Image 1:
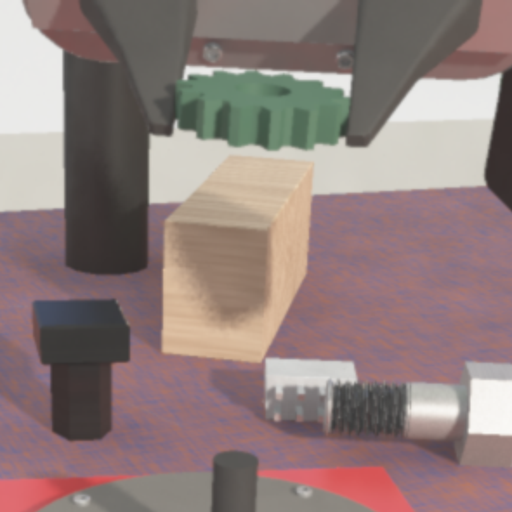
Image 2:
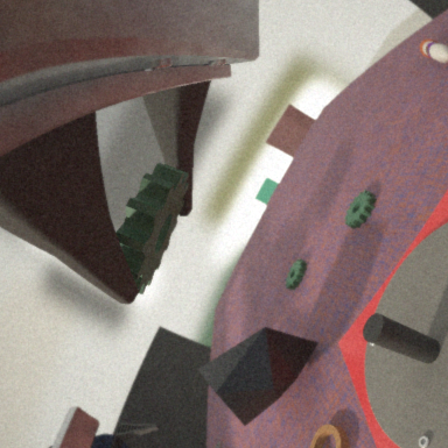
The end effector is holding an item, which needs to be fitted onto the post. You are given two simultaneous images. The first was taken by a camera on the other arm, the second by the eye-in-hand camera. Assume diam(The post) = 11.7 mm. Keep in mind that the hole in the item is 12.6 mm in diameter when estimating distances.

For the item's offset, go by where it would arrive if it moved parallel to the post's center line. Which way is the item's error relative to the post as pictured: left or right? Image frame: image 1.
Right
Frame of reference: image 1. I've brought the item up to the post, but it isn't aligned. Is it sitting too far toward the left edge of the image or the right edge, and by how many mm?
The right edge, 2 mm
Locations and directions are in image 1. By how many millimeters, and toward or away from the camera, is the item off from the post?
1 mm away from the camera.
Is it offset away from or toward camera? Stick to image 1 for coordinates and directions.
Away
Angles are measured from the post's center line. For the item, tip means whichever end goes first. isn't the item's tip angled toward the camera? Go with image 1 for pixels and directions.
no
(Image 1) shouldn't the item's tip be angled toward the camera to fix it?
yes
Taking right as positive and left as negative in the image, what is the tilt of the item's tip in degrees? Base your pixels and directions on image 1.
-2°
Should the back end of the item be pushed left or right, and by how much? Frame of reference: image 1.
Left, 2°
